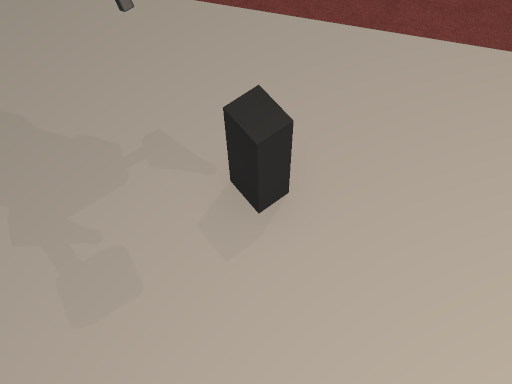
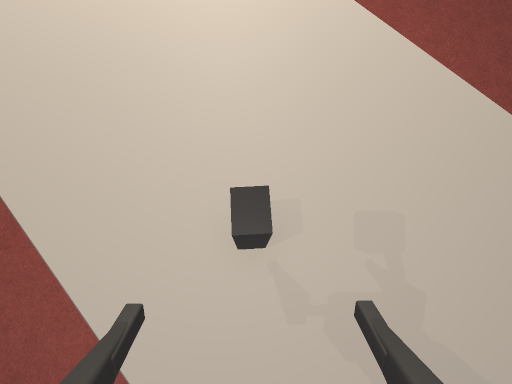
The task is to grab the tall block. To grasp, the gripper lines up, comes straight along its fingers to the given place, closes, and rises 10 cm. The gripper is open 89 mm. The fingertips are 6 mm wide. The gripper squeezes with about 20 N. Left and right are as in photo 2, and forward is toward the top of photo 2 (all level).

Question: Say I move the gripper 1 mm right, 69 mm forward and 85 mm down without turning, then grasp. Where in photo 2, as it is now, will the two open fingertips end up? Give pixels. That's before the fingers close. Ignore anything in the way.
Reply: [196, 204] and [307, 204]

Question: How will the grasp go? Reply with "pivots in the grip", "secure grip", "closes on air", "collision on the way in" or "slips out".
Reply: secure grip

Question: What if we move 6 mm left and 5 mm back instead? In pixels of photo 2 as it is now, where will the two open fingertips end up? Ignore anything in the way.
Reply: [127, 323] and [340, 320]

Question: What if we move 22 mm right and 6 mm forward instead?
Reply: [198, 296] and [402, 294]

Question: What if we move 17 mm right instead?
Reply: [186, 311] and [394, 308]

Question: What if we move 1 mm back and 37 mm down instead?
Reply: [169, 304] and [330, 302]

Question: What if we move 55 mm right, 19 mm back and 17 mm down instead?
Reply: [272, 351] and [461, 348]

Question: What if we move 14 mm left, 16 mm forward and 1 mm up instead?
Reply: [116, 271] and [320, 269]

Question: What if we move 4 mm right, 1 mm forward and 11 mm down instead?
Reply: [163, 306] and [354, 303]
